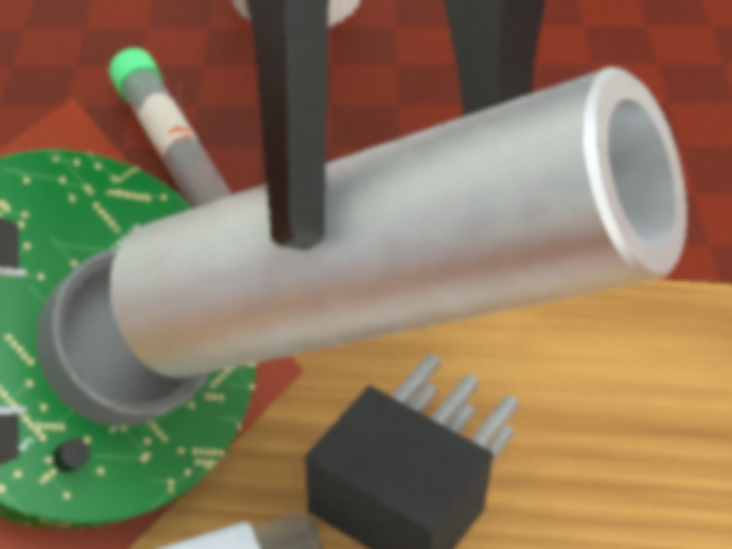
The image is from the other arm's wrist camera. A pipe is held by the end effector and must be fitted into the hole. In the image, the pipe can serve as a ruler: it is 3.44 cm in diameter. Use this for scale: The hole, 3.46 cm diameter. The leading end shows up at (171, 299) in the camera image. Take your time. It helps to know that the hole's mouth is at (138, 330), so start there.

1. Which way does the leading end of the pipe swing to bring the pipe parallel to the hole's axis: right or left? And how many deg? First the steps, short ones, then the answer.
Leading end at (171, 299)
50 mm back along its center line: (348, 252)
If it were straight, that would be at (273, 225)
The difference has a component of 84.3 px right
At about 4.79 px/mm, that's 84.3 / 4.79 = 17.6 mm
Its tail end leans asin(17.6 / 50) = 21° that way, so its leading end points left
=> Right, 21°
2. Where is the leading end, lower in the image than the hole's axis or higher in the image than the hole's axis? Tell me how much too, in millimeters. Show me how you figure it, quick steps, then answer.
Leading end at (171, 299), hole at (138, 330)
Gap along the axis ≈ 24.5 mm
Pushed straight in, it lands at (133, 328)
Its miss has a component of 1.3 px up in the image
Scale that way ≈ 4.03 px/mm
Offset = 1.3 / 4.03 = 0.3 mm
=> Higher, 0.3 mm
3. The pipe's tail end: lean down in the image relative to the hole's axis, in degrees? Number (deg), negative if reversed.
+1
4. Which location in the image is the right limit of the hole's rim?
(205, 339)
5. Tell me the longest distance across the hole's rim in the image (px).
146 px
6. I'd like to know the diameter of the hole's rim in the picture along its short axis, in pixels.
131 px
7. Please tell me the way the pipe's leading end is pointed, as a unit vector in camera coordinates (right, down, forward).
[-0.76, 0.15, 0.64]
